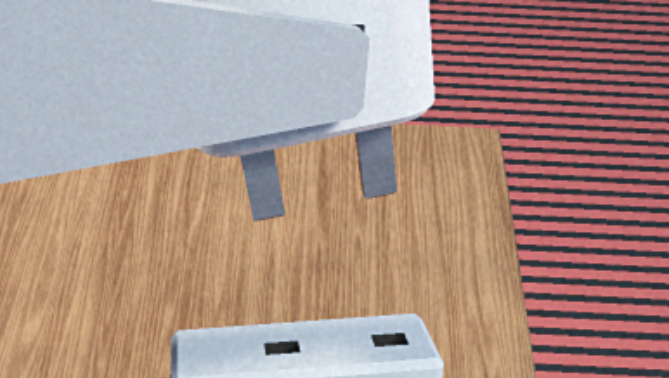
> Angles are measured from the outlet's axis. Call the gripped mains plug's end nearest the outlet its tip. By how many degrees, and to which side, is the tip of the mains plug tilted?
8° to the right
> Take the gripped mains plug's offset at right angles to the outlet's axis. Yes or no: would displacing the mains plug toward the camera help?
Yes
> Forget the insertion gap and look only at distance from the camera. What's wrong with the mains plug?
Too far from the camera.
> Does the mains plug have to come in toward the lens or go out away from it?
in
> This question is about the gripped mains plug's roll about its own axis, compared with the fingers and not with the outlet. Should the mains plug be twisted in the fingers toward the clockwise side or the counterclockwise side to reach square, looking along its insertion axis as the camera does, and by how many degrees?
the counterclockwise side, 6 degrees
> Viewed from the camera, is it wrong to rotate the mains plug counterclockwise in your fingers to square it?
No
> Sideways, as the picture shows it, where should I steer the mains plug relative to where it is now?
Further right
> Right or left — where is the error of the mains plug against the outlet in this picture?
Left
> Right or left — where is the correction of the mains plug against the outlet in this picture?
Right
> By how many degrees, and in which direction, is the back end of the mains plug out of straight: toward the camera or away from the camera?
2°, toward the camera
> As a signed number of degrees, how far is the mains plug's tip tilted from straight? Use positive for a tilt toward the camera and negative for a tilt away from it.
-2°
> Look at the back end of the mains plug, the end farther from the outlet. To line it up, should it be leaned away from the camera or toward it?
Away
